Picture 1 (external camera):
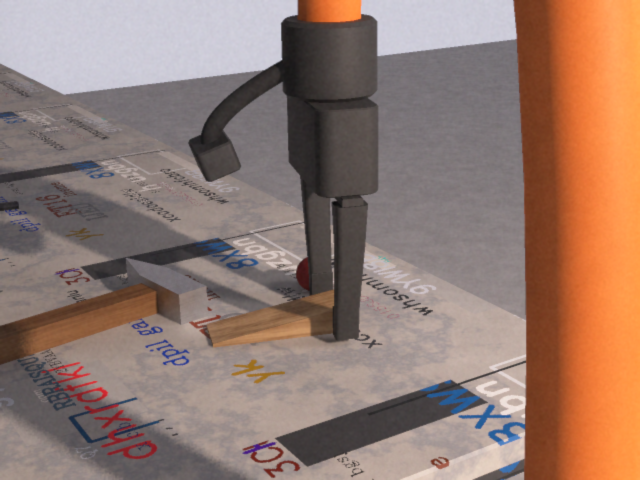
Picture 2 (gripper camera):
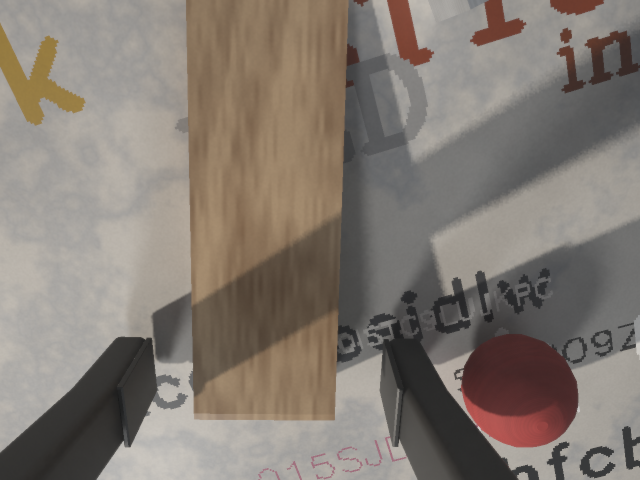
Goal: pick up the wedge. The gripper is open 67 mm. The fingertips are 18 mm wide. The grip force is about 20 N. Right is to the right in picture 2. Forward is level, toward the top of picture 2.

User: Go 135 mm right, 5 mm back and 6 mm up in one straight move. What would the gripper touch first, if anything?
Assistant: The ball
